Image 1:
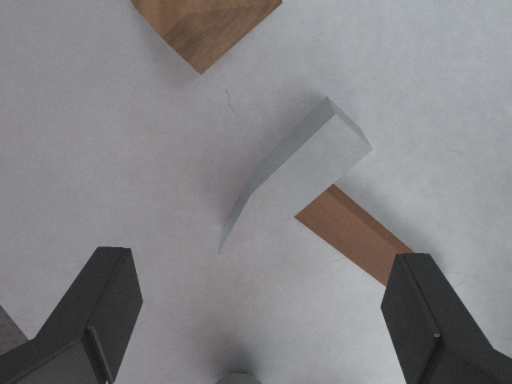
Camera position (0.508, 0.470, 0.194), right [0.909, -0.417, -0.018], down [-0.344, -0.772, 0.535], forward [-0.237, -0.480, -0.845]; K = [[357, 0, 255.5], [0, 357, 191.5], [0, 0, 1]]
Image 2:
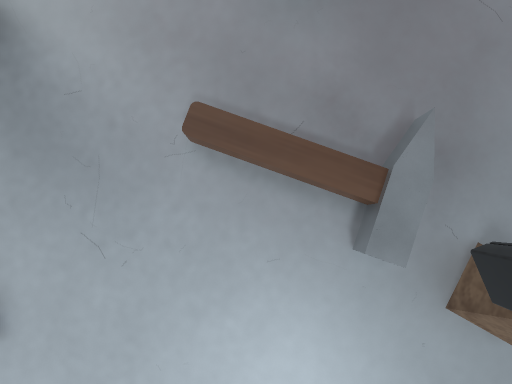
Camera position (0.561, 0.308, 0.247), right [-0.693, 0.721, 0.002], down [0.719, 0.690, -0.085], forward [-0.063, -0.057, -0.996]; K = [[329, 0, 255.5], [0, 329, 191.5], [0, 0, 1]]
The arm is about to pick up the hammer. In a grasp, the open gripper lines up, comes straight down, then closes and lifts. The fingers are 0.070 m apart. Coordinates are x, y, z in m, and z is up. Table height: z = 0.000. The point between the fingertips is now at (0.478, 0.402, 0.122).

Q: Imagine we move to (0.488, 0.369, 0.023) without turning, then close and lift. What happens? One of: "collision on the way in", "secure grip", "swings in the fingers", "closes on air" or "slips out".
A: secure grip

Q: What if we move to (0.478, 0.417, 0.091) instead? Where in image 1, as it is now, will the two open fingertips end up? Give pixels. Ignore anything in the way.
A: (139, 178) and (348, 182)

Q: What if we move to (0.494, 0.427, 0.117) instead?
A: (140, 176) and (421, 182)
